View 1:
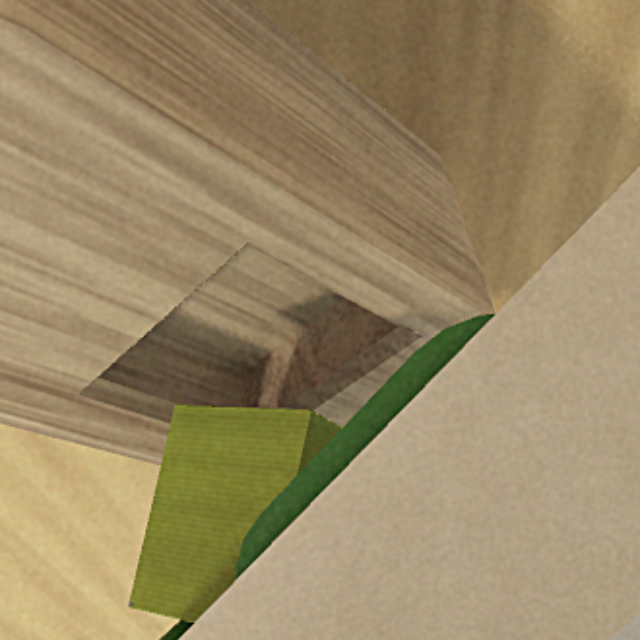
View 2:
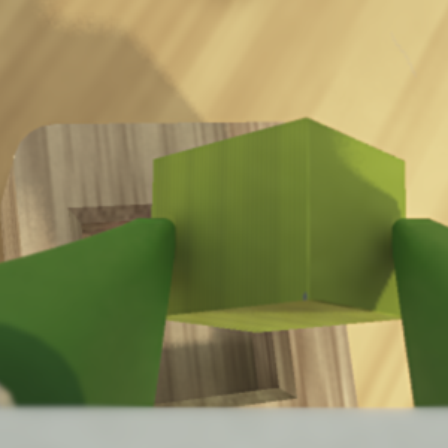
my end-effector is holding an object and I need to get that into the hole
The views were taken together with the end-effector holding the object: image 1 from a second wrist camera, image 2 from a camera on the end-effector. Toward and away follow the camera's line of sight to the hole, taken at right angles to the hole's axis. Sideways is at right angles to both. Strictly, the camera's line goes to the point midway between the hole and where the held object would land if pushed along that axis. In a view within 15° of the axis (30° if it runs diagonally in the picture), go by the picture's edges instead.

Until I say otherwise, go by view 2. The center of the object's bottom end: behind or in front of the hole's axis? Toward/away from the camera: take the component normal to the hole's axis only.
Behind

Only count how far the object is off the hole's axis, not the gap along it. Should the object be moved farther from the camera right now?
No

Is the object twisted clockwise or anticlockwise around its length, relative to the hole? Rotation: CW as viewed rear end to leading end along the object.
Clockwise

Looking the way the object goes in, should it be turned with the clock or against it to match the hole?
Against it

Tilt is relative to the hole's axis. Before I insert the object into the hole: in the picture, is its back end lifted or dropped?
Dropped

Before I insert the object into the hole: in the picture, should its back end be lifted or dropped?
Lifted

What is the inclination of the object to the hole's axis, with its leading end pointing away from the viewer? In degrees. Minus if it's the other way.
-25.3

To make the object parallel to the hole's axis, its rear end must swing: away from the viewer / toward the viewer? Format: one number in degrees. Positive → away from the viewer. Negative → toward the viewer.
-25.3

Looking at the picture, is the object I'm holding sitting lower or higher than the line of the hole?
higher

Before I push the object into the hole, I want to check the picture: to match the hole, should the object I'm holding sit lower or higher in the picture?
lower
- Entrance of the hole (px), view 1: [252, 364]
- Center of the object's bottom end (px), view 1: [290, 433]
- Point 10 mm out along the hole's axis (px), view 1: [271, 445]
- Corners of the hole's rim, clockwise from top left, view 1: [99, 390], [249, 259], [402, 339], [255, 440]
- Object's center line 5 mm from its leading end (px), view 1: [280, 476]
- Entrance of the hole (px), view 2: [186, 305]
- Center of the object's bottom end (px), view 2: [206, 250]
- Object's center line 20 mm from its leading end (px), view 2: [340, 227]
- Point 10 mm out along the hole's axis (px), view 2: [208, 294]
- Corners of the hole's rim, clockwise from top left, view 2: [83, 220], [260, 211], [283, 387], [103, 411]
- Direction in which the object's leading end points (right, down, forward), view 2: [-0.78, 0.11, 0.62]
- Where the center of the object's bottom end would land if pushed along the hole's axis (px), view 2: [193, 259]
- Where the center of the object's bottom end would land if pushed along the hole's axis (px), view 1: [279, 387]

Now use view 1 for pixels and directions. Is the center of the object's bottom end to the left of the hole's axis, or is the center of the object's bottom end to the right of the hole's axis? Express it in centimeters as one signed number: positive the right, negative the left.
0.23

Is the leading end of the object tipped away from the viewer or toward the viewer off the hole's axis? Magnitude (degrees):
Toward, 15.5°

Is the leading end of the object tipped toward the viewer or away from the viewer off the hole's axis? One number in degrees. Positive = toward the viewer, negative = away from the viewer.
15.5
